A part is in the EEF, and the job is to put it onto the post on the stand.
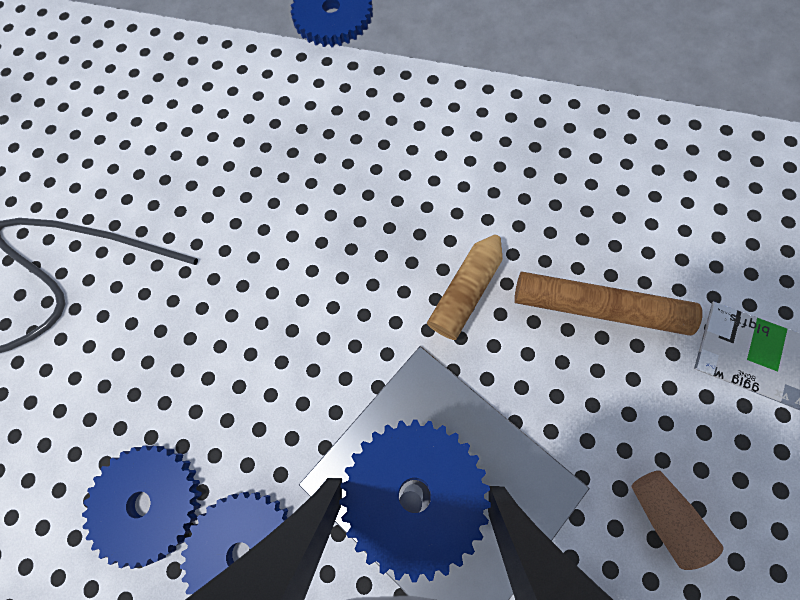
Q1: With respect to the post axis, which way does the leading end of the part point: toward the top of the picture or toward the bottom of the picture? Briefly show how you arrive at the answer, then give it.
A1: Leading end at (414, 496)
10 mm back along its center line: (414, 494)
If it were straight, that would be at (414, 499)
The difference has a component of 4.9 px toward the top of the picture
At about 2.86 px/mm, that's 4.9 / 2.86 = 1.7 mm
Its rear end leans asin(1.7 / 10) = 10° that way, so its leading end points toward the bottom of the picture
Answer: Down
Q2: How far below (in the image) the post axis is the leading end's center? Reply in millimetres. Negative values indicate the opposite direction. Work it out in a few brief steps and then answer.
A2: Leading end at (414, 496), post at (410, 503)
Gap along the axis ≈ 11.5 mm
Pushed straight on, it lands at (415, 494)
Its miss has a component of 9.6 px toward the top of the picture
Scale that way ≈ 2.58 px/mm
Offset = 9.6 / 2.58 = 3.7 mm
Answer: -3.7
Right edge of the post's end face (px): (422, 503)
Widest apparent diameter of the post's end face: 26 px
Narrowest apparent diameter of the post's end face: 23 px
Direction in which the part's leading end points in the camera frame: [0.02, 0.46, 0.89]
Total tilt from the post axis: 10 degrees
